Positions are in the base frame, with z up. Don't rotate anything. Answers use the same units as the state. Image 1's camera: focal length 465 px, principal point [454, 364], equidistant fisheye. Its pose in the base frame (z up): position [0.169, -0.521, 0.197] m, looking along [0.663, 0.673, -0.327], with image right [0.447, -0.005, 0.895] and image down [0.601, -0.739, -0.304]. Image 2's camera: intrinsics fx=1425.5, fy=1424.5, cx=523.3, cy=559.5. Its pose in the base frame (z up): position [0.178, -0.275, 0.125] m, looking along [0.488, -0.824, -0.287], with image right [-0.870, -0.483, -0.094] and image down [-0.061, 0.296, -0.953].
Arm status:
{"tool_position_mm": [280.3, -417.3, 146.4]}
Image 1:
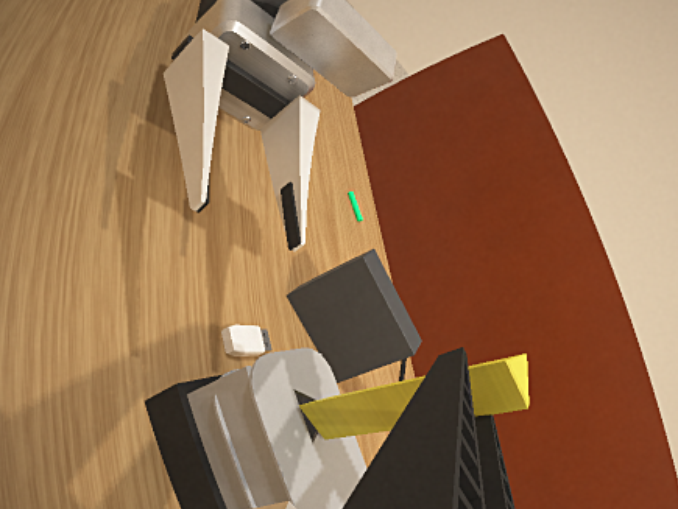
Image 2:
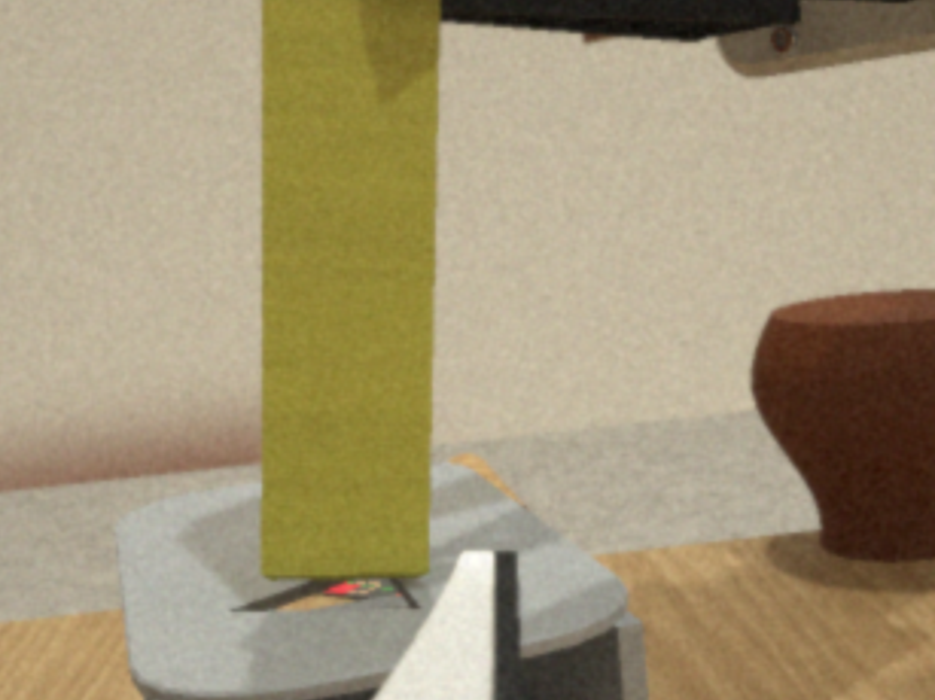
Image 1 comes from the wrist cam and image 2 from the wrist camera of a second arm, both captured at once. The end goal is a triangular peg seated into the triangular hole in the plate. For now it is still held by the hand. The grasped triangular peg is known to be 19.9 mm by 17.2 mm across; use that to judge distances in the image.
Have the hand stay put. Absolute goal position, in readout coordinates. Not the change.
[280.3, -417.3, 146.4]
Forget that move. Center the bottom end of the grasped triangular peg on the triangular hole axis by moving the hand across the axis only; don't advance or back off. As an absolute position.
[279.6, -416.6, 146.4]
